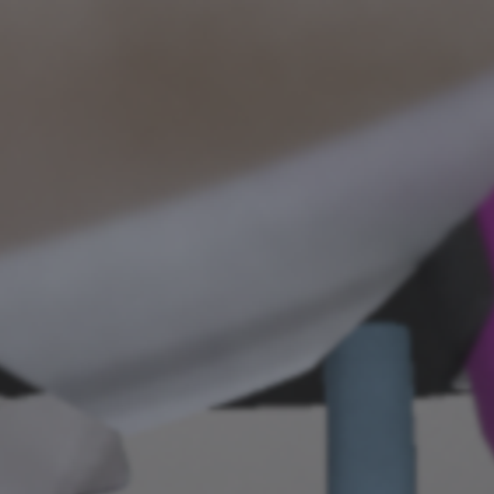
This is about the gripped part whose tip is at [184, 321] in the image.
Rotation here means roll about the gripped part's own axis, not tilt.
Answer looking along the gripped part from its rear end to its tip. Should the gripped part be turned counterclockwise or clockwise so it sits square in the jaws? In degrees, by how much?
20.9 degrees clockwise

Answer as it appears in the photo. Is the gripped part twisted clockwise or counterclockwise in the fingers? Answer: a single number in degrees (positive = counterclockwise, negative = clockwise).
20.9

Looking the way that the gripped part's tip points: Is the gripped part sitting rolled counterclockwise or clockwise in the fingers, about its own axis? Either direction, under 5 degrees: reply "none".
Counterclockwise

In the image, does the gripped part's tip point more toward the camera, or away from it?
Away
